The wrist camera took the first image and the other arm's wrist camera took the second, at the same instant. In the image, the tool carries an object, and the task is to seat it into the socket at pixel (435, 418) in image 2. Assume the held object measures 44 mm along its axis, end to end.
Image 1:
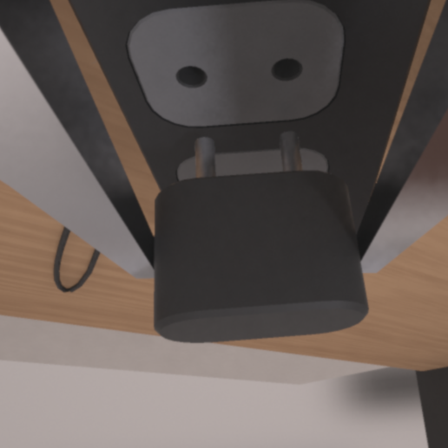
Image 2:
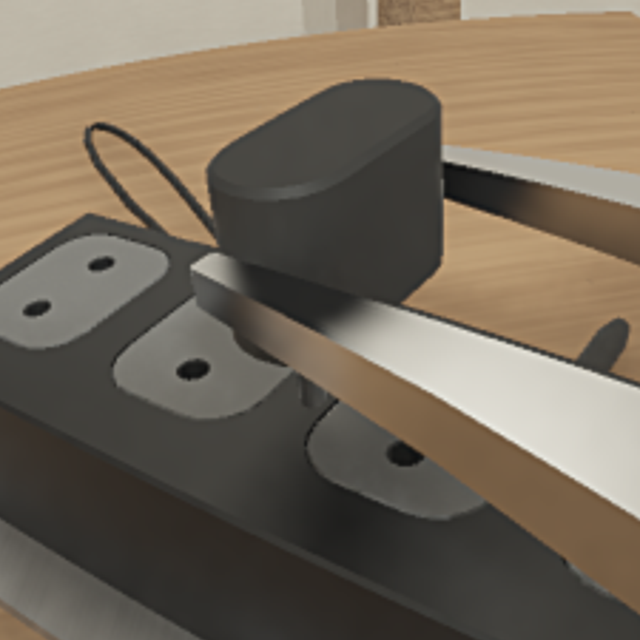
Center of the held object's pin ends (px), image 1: [246, 138]
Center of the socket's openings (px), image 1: [239, 73]
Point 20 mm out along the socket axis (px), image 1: [242, 158]
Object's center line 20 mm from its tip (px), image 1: [253, 216]
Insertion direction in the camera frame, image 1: [-0.04, -0.92, 0.40]
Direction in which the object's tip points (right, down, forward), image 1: [-0.08, -0.91, 0.41]
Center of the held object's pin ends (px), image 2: [348, 369]
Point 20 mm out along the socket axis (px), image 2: [436, 315]
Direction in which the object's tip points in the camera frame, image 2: [0.06, 0.72, 0.69]
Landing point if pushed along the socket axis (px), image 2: [349, 386]
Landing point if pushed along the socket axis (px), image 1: [246, 124]

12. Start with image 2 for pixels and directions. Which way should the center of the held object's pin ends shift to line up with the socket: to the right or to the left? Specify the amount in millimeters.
14.0 mm right

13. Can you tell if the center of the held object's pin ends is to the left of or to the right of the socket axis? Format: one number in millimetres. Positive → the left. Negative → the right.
14.0

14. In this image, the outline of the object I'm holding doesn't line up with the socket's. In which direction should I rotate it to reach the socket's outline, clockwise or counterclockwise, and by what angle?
Counterclockwise, 3°.

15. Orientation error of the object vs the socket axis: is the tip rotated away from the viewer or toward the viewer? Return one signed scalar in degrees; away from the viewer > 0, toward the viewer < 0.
2

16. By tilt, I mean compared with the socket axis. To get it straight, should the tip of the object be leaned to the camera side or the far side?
Lean it 2° to the camera side.

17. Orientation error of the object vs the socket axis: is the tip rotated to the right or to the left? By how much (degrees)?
1° right

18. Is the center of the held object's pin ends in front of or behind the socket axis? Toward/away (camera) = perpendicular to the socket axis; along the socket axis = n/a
Behind

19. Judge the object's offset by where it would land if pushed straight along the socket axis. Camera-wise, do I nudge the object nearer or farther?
nearer
